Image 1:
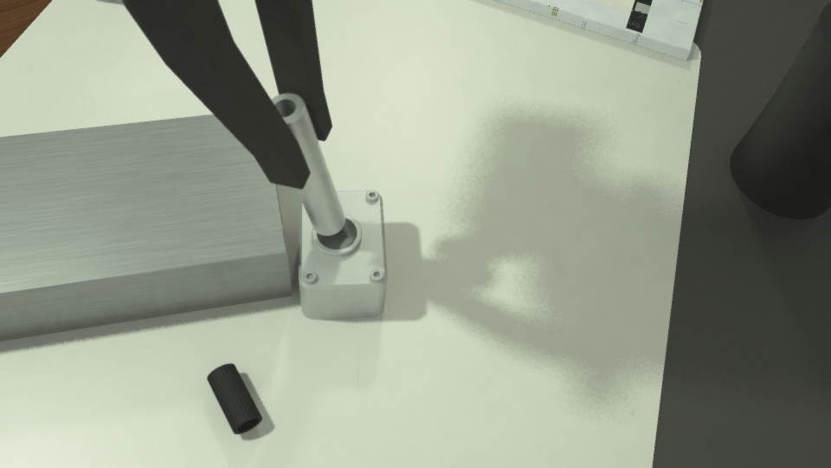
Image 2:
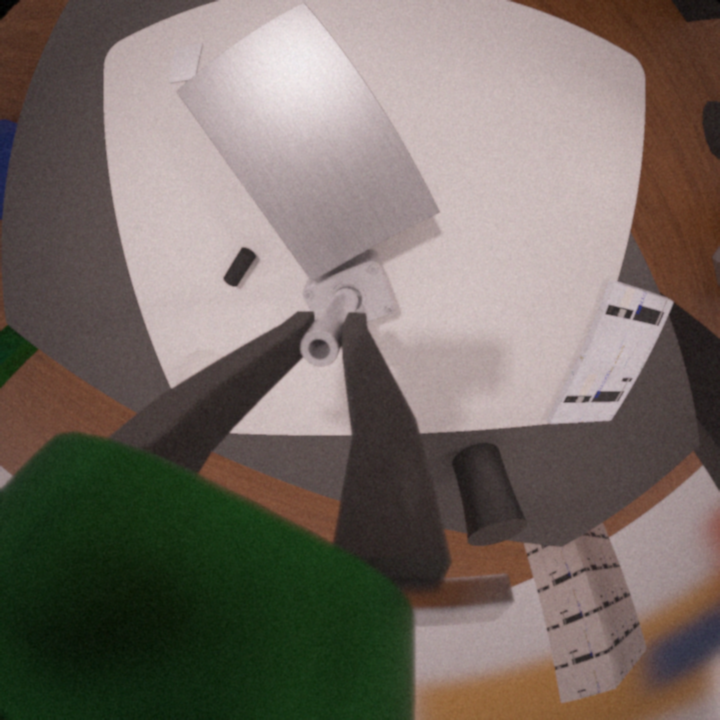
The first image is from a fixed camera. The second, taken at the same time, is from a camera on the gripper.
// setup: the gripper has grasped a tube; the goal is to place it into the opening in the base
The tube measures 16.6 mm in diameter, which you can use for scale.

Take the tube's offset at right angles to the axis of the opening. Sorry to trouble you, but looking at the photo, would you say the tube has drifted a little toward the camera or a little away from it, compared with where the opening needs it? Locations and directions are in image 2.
toward
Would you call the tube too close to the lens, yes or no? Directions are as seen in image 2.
Yes
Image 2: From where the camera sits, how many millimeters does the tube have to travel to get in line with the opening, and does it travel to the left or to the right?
2 mm, to the right
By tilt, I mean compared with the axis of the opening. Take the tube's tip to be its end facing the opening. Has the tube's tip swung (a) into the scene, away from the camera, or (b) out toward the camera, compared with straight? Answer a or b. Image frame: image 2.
a
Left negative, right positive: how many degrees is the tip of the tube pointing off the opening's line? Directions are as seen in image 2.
6.2°
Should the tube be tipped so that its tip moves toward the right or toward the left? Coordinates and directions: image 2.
Its tip should move toward the left.
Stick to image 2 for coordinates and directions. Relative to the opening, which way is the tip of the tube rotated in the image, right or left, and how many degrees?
Right, 6.2 degrees
